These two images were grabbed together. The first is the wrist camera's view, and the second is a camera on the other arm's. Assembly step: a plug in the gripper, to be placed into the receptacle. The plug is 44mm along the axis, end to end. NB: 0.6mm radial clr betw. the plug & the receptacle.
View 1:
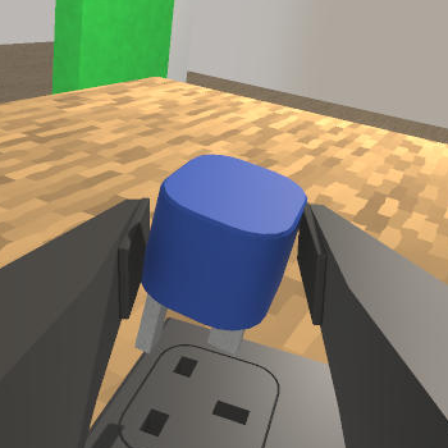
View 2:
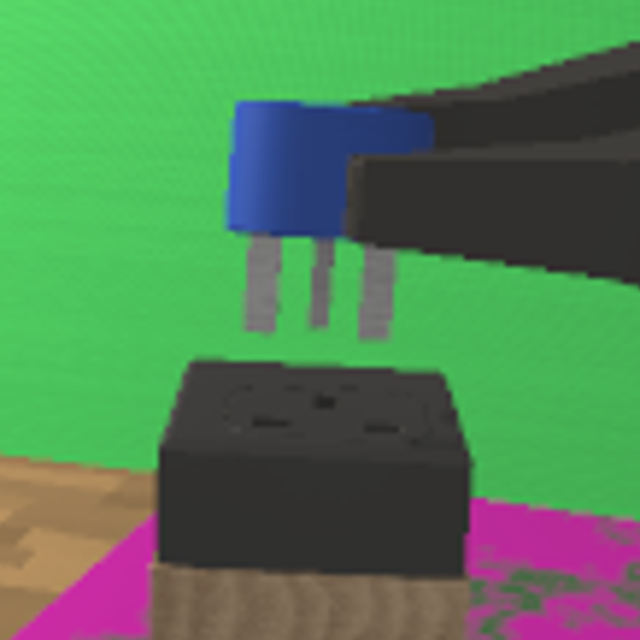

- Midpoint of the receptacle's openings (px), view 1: [204, 403]
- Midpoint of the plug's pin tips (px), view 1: [197, 334]
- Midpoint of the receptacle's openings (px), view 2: [327, 412]
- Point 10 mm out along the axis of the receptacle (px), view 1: [208, 372]
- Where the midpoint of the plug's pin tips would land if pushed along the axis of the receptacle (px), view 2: [312, 418]
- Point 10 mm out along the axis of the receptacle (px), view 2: [329, 364]
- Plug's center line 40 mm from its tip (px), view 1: [235, 202]
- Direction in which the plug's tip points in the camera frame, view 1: [-0.25, 0.92, 0.31]
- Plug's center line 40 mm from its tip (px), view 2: [333, 127]
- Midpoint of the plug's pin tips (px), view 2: [317, 331]
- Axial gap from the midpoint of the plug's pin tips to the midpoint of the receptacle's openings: 17.9 mm

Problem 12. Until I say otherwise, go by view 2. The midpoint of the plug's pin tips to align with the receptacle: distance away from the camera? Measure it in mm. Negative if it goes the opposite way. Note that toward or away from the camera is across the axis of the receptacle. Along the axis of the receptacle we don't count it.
5.2

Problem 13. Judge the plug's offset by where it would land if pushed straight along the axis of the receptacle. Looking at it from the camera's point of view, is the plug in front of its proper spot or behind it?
front
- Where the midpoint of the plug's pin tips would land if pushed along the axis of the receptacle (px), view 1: [190, 390]
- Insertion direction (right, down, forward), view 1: [-0.13, 0.96, 0.27]

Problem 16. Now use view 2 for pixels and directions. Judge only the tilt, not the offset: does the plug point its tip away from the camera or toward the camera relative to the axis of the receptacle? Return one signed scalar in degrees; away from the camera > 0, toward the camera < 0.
-8
